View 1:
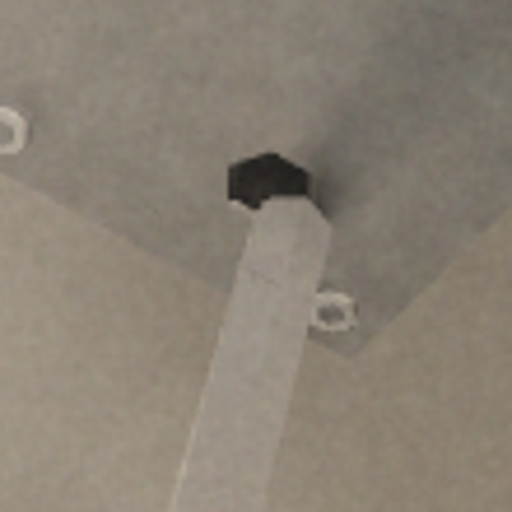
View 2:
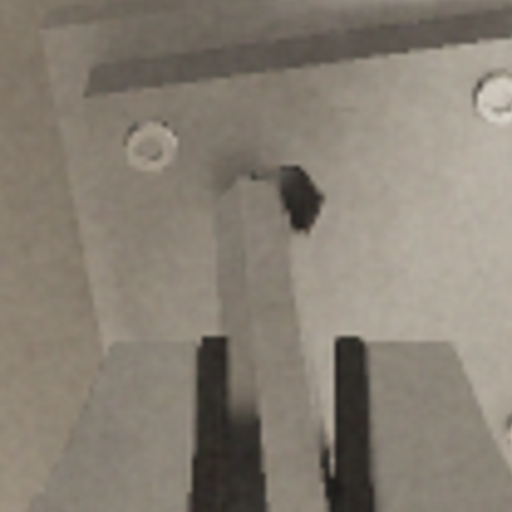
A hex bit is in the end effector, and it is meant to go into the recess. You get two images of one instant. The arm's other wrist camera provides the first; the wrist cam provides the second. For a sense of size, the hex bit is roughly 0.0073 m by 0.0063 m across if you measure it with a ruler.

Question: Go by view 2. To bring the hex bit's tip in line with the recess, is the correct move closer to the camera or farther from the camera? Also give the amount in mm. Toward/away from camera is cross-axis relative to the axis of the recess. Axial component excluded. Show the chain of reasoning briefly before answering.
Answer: View 2: tip at [251, 209], recess at [281, 203]
View 1: tip at [293, 223], recess at [270, 190]
Let g be the gap along the axis, d the offset away from view 2's camera, and s the offset to the right in view 2
s ≈ -2.9 mm
In view 2 it looks 0.4 mm out along the axis: 0.36 g + 0.93 d + 0.02 s = 0.4
In view 1 it looks 2.2 mm out along the axis: 0.68 g - 0.66 d - 0.33 s = 2.2
Solving: g = 1.7 mm, d = -0.2 mm
So: Farther, 0.2 mm

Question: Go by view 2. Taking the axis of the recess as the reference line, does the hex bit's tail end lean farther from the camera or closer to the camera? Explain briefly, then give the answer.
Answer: If it were straight, the hex bit would be seen about 21° from end-on
It's seen about 18° from end-on
Its tail end leans 21 - 18 = 3° closer to the camera, so its tip points farther from the camera
So: Closer

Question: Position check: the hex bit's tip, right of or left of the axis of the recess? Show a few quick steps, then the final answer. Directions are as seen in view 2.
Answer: Tip at [251, 209], recess at [281, 203]
Gap along the axis ≈ 1.8 mm
Pushed straight in, it lands at [251, 203]
Its miss has a component of 30.0 px left
Scale that way ≈ 10.43 px/mm
Offset = 30.0 / 10.43 = 2.9 mm
So: Left

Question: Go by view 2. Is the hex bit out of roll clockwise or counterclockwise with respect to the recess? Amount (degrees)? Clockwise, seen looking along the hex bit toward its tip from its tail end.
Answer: Clockwise, 18°
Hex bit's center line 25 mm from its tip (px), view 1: [230, 452]
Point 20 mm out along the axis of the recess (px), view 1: [230, 364]
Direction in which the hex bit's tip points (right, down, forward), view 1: [0.20, -0.83, 0.53]
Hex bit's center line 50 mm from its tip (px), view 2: [276, 439]
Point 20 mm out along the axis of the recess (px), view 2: [288, 285]
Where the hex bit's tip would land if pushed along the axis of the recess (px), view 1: [296, 208]

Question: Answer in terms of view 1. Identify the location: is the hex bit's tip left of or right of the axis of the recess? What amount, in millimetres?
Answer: Right, 2.5 mm
